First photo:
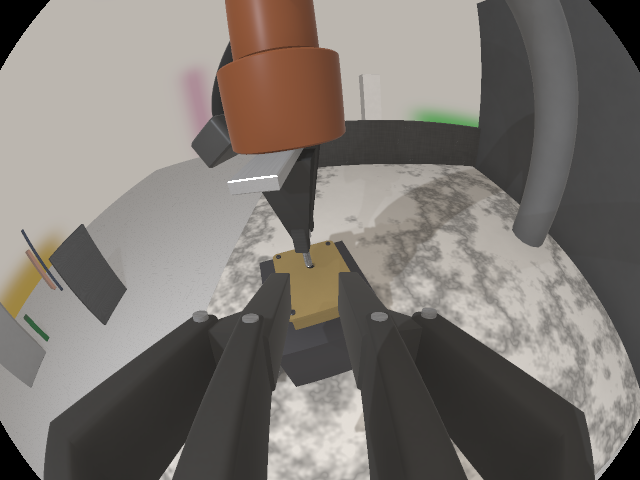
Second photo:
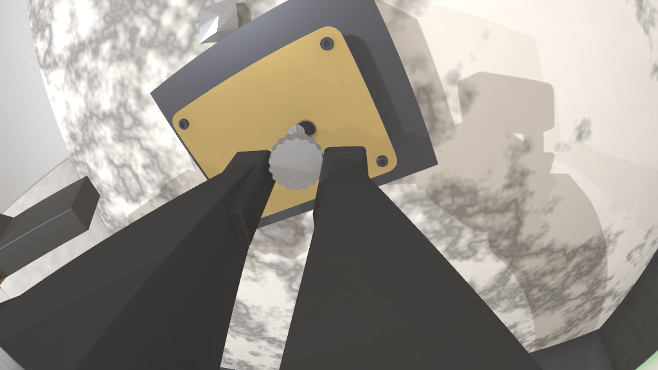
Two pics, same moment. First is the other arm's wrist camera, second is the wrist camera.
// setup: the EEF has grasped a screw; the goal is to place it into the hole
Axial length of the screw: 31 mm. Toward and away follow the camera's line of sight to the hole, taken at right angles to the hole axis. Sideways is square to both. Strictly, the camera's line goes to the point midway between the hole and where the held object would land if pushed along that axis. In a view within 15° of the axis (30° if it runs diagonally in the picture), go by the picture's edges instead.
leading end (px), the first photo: [309, 265]
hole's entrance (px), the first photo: [310, 264]
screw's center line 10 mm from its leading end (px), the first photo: [306, 254]
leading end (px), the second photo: [296, 132]
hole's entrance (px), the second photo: [306, 130]
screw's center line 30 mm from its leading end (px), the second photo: [296, 164]
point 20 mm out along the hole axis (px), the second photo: [296, 155]
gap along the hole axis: 2 mm
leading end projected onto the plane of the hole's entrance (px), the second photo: [297, 129]
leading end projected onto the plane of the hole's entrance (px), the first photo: [309, 267]
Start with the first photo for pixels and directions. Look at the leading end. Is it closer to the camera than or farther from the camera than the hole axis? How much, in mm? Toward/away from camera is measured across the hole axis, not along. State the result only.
closer, 3 mm
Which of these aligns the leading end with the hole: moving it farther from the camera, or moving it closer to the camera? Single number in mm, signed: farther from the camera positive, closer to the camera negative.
3
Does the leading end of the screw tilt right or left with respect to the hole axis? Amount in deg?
right, 3.1 degrees
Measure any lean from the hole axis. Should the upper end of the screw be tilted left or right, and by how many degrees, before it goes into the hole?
Right, 3.1 degrees
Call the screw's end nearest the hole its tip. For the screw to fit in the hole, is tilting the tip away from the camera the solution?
Yes
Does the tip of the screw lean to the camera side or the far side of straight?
It leans to the camera side, by 11.4°.
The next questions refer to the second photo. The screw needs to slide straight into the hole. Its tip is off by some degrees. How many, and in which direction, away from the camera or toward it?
9.8 degrees, away from the camera.
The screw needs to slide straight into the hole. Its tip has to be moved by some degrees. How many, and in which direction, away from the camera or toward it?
9.8 degrees, toward the camera.
